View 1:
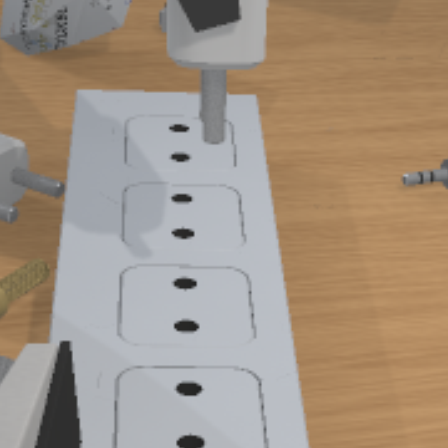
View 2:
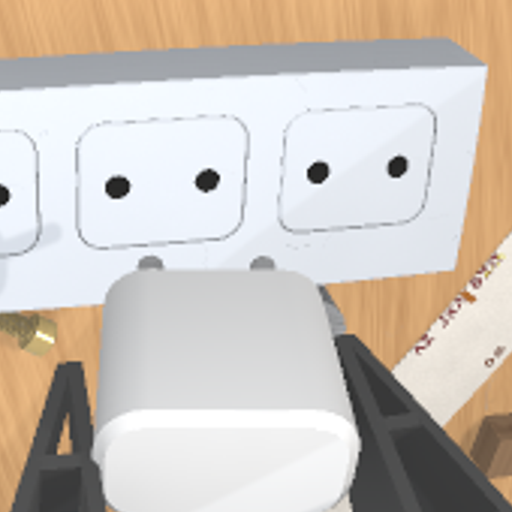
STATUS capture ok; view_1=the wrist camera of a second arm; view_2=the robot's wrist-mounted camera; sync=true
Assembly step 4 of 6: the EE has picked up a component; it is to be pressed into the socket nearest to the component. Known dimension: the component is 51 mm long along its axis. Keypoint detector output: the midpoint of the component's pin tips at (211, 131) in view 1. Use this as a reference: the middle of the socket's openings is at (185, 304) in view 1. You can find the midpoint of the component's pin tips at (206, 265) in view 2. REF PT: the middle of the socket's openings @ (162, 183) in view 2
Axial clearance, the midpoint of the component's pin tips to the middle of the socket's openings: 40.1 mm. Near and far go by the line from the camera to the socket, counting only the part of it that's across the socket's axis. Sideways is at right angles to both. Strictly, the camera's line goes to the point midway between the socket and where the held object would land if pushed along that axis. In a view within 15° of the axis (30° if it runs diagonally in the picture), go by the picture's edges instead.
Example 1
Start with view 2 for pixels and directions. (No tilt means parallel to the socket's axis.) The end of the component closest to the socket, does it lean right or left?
It leans right.
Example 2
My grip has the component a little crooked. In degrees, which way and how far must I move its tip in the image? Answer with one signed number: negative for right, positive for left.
9°
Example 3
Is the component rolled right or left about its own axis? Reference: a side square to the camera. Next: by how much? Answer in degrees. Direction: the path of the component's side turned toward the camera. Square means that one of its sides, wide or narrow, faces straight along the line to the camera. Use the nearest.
Right, 8°
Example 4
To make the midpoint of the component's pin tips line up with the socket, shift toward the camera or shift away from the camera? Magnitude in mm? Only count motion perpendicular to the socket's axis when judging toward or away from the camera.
Away, 4.2 mm
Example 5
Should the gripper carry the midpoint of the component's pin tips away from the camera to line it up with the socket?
Yes
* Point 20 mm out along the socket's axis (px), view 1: (188, 221)
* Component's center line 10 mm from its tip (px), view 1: (213, 82)
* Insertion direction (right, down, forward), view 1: [-0.06, 0.84, 0.54]
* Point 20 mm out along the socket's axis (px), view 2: (184, 230)
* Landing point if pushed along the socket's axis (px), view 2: (159, 165)
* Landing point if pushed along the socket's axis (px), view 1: (205, 303)
